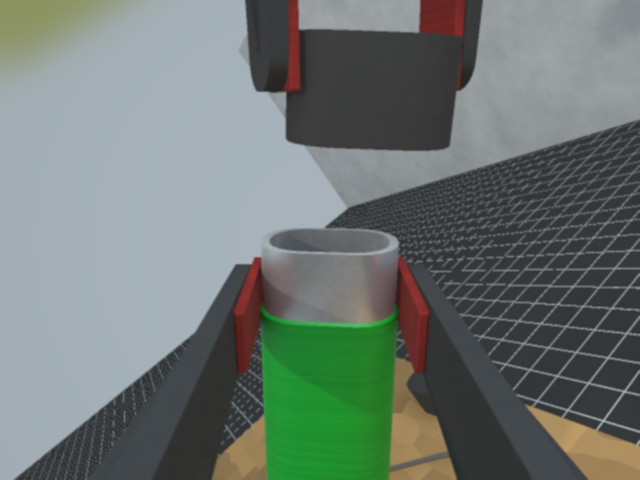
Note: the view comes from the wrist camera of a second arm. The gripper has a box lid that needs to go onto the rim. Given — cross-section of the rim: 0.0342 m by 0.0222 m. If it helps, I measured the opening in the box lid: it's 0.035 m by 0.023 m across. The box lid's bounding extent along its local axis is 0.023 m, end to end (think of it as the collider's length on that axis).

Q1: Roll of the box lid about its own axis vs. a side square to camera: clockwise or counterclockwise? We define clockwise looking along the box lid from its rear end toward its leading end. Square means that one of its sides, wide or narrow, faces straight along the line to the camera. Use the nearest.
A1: Counterclockwise

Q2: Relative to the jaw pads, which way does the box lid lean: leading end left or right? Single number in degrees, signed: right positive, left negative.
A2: -1

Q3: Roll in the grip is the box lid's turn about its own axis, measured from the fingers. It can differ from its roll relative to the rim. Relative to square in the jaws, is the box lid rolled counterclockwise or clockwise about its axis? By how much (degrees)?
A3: Clockwise, 23°

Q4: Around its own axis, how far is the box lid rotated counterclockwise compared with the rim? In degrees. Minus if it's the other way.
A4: 5

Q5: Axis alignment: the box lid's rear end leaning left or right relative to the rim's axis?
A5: Right

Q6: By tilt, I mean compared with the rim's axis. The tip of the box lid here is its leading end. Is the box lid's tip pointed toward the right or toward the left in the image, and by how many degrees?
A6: Toward the left, 2°

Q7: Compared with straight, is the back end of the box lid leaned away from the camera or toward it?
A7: Toward the camera

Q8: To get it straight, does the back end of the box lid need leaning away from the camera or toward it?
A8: Away from the camera

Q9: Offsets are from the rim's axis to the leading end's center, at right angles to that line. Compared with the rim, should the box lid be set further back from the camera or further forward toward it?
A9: Further back
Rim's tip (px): (329, 240)
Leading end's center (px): (366, 141)
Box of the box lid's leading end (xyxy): [285, 133, 449, 151]
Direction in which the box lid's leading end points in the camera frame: [-0.04, 0.94, 0.33]
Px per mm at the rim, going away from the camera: 1.2
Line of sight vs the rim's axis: 73°
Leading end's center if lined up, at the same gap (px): (330, 140)
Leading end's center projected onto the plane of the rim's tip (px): (363, 242)
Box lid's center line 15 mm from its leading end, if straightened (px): (368, 73)
